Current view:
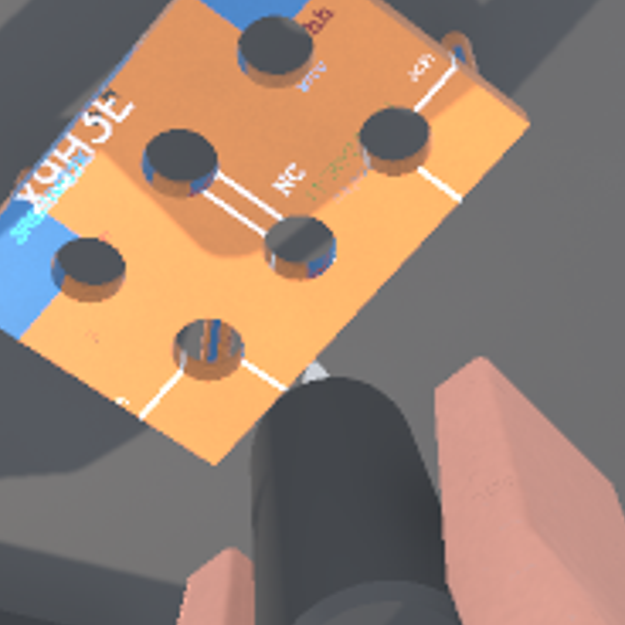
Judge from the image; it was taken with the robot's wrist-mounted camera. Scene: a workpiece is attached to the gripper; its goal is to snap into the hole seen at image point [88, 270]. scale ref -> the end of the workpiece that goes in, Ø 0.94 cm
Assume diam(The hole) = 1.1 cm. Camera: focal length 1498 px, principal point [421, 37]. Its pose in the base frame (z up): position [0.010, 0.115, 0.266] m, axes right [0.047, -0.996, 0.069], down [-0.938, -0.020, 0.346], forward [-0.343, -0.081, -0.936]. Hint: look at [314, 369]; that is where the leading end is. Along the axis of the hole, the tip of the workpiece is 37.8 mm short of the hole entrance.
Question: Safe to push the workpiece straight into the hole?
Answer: No. Swing the workpiece's tail end 19° to the far side, pivoting on its leading end. Shift the workpiece 32 mm left and 12 mm to the far side. Then slide it straight in.
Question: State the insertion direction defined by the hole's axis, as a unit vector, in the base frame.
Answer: [0.00, 0.00, -1.00]
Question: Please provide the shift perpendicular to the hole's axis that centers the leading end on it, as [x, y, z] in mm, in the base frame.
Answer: [-7.4, 32.8, 0.0]
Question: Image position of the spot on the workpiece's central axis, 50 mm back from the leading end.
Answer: [343, 507]
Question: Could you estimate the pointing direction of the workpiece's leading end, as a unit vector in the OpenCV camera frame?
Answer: [-0.12, -0.03, 0.99]
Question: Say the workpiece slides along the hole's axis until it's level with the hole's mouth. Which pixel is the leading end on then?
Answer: [313, 227]
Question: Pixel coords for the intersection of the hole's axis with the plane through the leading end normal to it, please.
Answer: [46, 420]
